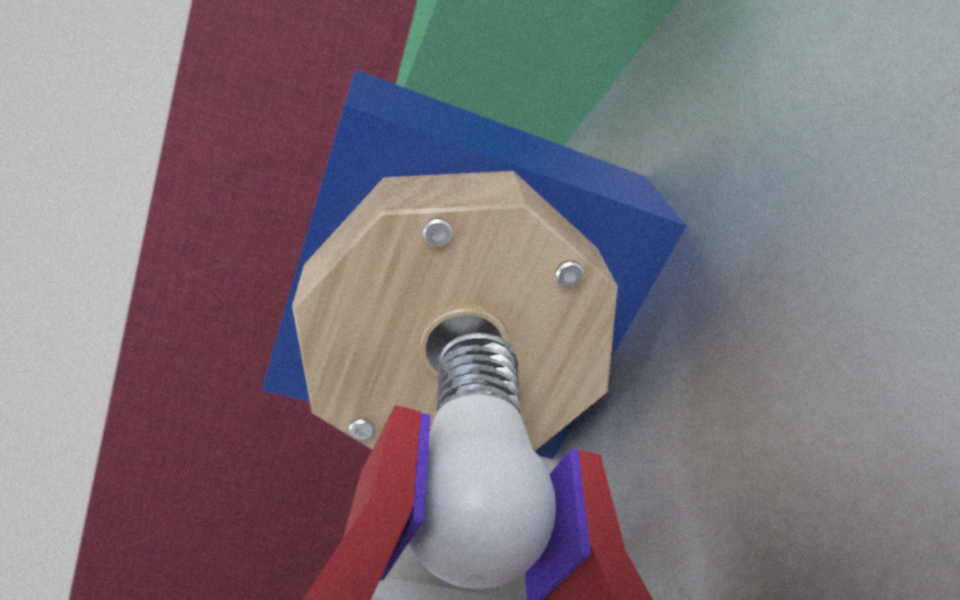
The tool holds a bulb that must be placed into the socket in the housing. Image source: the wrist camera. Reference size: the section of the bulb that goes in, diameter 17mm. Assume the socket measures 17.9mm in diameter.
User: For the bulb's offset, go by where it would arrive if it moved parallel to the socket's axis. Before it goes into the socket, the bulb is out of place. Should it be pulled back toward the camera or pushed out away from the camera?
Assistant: Pushed out
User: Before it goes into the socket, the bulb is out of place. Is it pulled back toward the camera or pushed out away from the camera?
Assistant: Pulled back
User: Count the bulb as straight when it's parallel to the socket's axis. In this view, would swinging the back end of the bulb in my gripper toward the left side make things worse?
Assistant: Yes
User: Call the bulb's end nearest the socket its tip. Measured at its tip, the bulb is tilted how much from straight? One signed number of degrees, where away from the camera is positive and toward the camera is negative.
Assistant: -12°
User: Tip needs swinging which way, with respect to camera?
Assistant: Away from the camera.
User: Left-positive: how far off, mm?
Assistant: -3 mm
